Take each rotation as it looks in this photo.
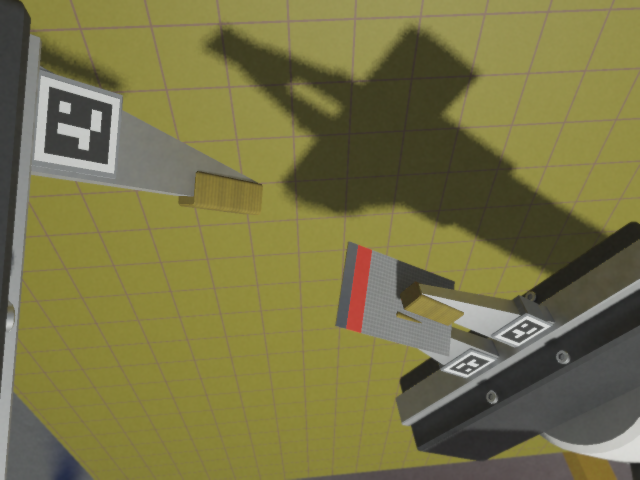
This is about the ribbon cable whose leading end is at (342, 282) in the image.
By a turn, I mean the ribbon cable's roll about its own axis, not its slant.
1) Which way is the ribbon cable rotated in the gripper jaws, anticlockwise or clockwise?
Clockwise
